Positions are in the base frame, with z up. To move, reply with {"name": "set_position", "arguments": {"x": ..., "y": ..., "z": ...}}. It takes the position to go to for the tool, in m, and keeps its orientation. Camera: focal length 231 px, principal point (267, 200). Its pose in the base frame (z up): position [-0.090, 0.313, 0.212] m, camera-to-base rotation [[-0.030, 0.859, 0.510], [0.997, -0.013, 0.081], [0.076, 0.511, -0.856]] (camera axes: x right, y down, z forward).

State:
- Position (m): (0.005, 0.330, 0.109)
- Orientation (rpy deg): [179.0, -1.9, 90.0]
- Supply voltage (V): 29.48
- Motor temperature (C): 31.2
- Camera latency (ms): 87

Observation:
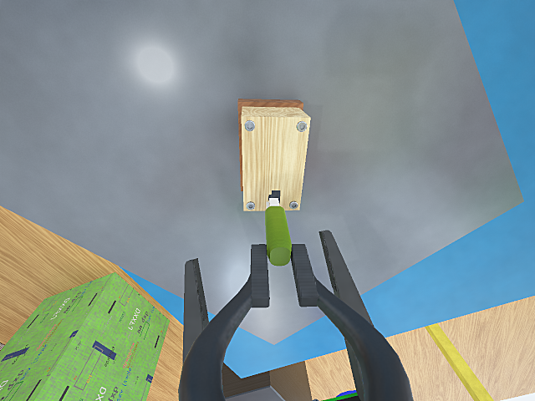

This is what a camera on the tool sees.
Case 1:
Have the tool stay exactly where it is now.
{"name": "set_position", "arguments": {"x": 0.005, "y": 0.330, "z": 0.109}}
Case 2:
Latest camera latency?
87 ms
